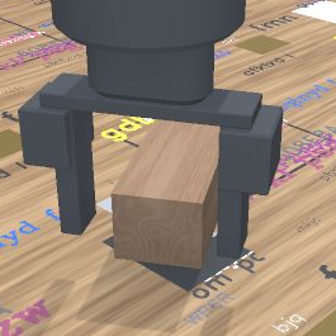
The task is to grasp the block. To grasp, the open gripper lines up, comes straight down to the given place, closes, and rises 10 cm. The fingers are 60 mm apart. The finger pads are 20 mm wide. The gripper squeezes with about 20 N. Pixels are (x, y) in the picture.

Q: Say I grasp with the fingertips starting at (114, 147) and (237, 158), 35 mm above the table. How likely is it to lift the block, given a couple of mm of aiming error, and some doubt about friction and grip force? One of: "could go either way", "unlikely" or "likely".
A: could go either way
